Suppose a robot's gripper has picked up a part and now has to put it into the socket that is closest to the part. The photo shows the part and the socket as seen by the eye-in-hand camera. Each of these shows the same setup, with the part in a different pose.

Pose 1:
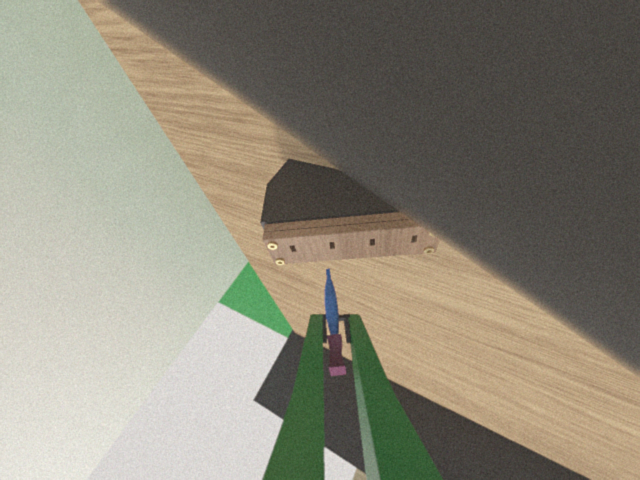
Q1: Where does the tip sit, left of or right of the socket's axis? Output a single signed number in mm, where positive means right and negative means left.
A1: -3
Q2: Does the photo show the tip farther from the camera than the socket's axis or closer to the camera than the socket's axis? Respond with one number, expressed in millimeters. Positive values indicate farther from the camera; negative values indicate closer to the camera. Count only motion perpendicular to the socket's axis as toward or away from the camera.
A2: 0
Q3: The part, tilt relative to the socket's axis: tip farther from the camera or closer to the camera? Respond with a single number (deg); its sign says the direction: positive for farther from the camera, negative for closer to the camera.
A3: 4.8
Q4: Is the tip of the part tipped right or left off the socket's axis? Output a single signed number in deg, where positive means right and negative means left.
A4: -3.6

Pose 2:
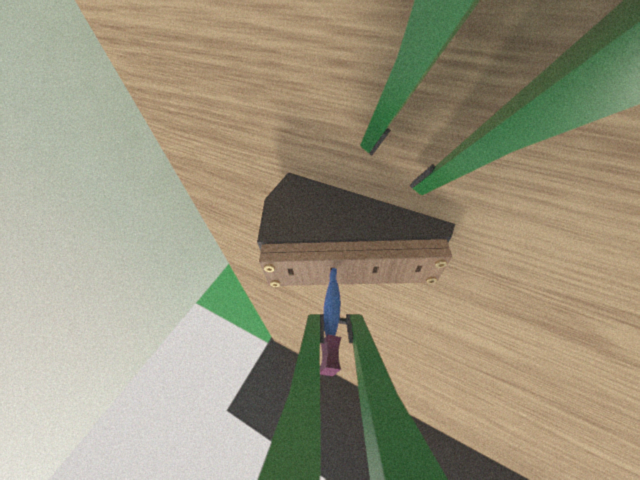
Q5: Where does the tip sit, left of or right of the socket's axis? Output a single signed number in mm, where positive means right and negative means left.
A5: 0
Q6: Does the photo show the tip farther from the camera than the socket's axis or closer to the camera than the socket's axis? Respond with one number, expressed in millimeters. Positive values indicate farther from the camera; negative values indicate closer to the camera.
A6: -2
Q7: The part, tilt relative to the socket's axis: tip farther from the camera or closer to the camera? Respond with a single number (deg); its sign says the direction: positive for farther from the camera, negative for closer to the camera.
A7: 2.6
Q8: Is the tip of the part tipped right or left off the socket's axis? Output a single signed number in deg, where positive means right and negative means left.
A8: 3.3

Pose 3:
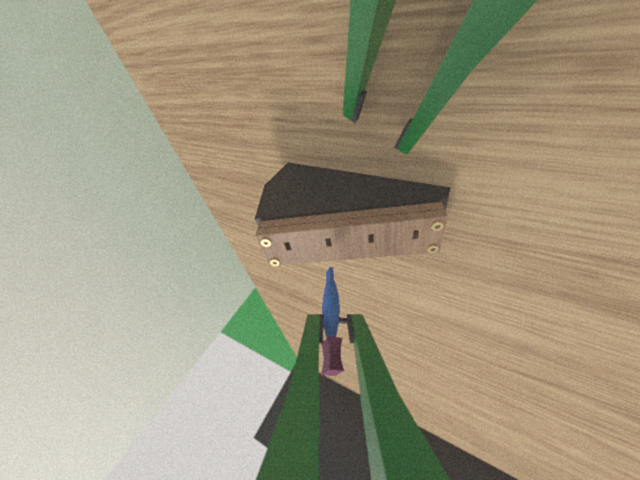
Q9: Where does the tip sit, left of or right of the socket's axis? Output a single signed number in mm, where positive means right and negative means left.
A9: 1
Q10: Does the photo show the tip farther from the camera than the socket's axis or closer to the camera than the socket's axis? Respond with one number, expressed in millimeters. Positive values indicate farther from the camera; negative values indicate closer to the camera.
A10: 8
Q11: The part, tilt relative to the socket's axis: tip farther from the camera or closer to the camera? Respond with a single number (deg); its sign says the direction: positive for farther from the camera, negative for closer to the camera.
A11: -6.9
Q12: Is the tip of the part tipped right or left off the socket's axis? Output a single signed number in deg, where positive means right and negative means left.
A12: -1.5

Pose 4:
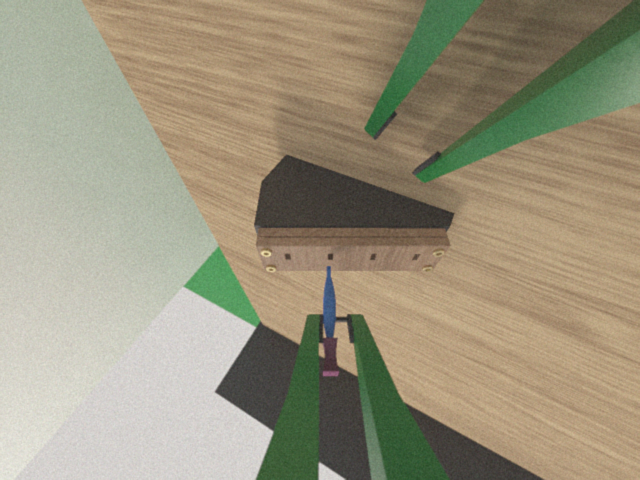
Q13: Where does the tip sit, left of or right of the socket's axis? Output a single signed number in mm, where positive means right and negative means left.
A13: -2
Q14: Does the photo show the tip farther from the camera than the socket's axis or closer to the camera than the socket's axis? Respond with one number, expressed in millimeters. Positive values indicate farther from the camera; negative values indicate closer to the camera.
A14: 1
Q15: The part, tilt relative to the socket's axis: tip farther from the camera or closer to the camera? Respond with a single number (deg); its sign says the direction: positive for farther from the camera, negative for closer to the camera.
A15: 0.0
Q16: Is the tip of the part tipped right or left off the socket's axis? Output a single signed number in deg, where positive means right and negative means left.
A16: 0.0
